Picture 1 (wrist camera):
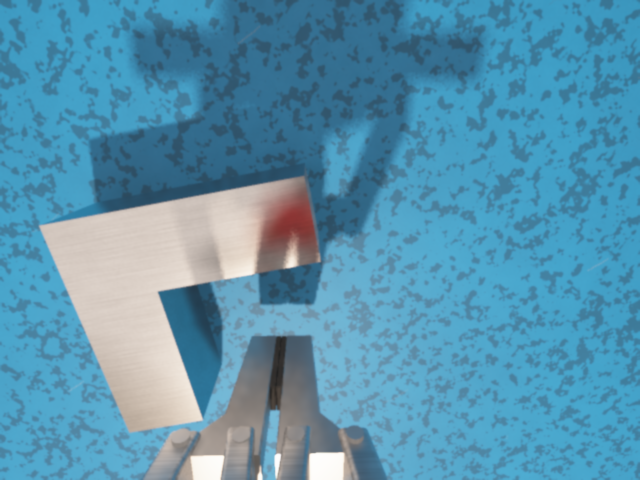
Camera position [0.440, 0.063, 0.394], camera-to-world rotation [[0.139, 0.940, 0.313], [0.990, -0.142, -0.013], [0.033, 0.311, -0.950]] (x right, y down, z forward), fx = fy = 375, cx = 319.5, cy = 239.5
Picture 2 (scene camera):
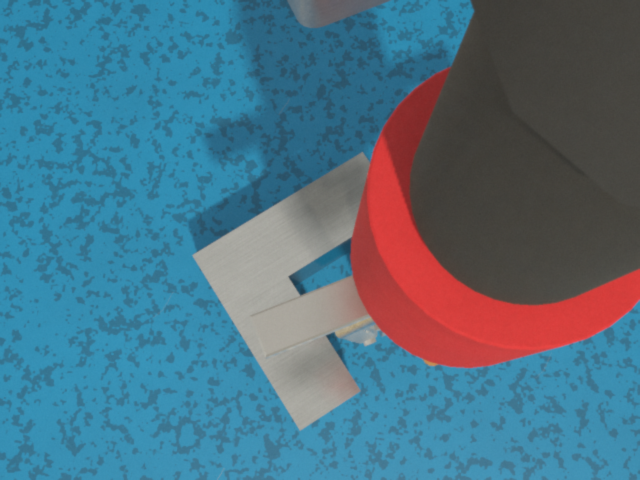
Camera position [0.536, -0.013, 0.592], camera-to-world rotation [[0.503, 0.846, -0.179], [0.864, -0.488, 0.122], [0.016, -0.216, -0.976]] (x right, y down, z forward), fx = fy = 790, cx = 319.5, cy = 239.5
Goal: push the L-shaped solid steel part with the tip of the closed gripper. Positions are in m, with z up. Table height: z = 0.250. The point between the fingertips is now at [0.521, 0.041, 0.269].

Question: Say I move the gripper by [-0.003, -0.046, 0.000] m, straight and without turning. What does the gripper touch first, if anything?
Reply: The L-shaped solid steel part
